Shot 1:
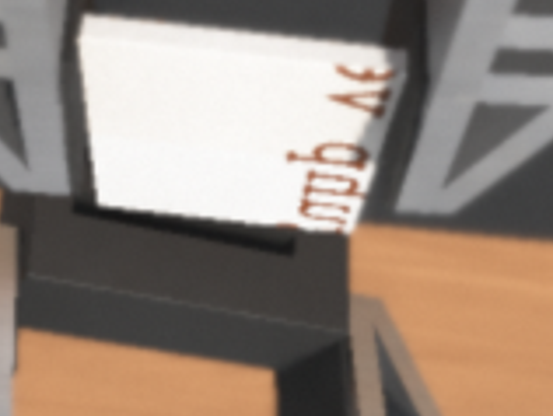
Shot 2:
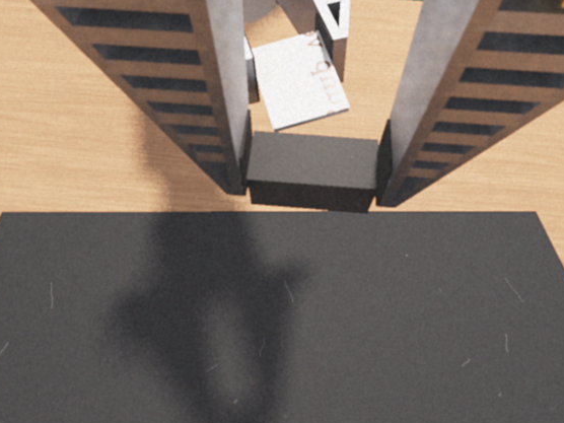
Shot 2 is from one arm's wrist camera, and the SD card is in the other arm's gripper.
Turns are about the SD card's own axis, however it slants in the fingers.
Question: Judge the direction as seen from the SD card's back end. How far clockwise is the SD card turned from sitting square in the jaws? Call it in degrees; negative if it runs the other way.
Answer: 4
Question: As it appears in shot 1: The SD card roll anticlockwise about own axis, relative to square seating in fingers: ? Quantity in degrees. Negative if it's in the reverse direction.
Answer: -4
